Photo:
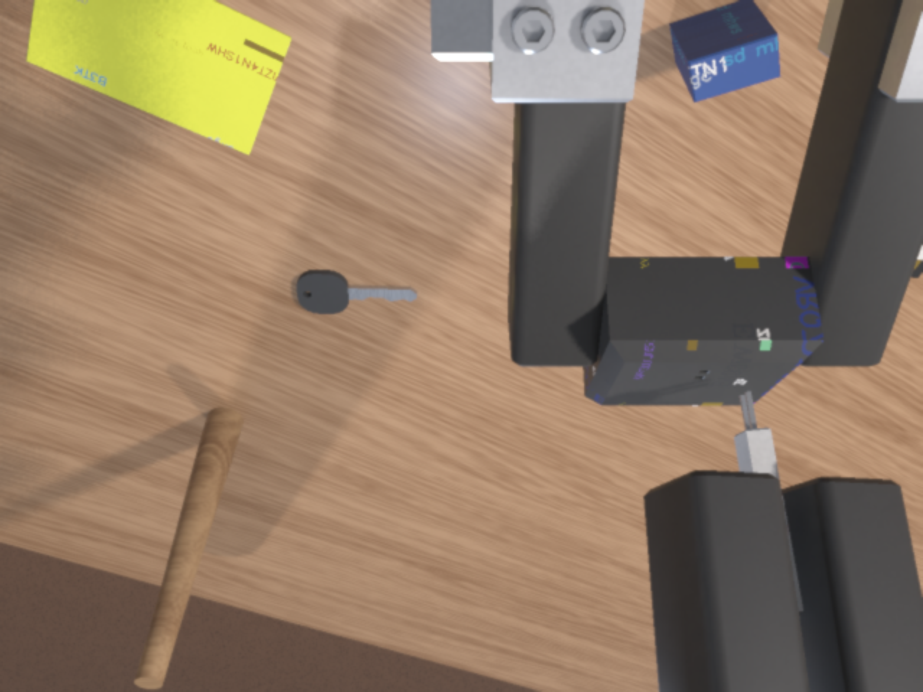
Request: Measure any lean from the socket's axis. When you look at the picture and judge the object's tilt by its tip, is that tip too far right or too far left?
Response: The tip is too far left.
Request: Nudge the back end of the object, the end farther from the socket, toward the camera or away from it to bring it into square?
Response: Toward the camera
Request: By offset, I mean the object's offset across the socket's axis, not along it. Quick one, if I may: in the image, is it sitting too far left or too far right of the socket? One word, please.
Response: right
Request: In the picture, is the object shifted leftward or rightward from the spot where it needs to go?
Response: It's shifted rightward.
